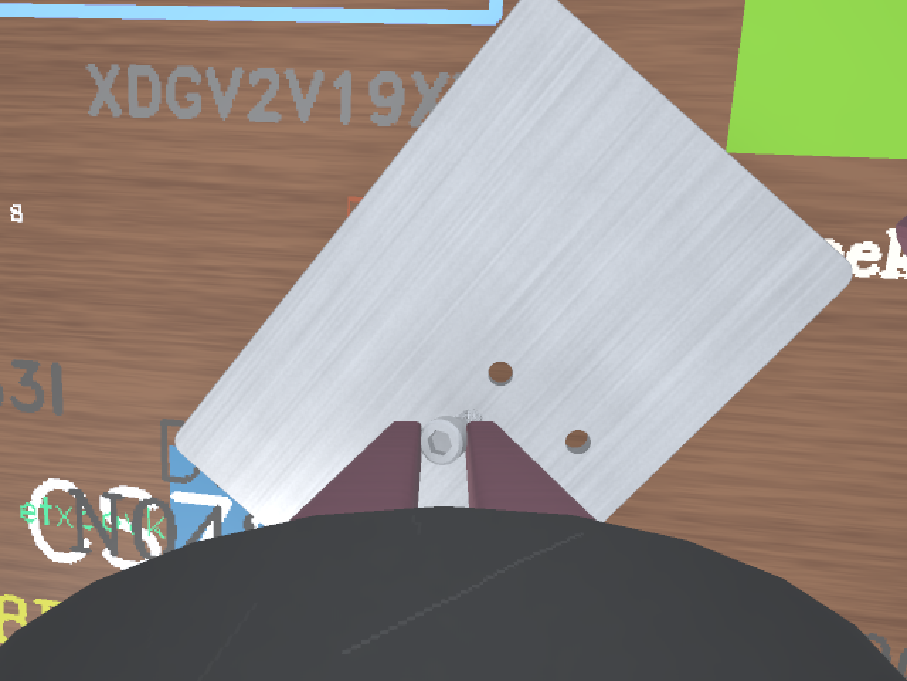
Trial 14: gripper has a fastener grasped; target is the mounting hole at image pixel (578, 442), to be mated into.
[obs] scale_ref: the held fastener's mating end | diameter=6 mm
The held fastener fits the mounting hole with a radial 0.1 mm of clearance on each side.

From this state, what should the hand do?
Tilt the fastener's back end 11.1° right and 7.9° away from the camera, pivoting on its tip. Shift the fastener 25 mm right and 11 mm away from the camera. Then slide it straight in.
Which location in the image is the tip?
(471, 420)
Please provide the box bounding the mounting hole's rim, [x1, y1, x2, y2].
[565, 430, 590, 454]
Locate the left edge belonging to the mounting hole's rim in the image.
(565, 444)
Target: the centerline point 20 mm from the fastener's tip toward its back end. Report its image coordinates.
(446, 438)
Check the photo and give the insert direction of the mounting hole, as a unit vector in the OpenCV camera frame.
[0.09, -0.12, 0.99]
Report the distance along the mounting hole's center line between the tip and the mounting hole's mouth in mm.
2 mm
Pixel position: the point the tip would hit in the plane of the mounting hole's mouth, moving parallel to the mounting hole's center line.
(472, 418)
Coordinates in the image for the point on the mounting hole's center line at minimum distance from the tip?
(579, 444)
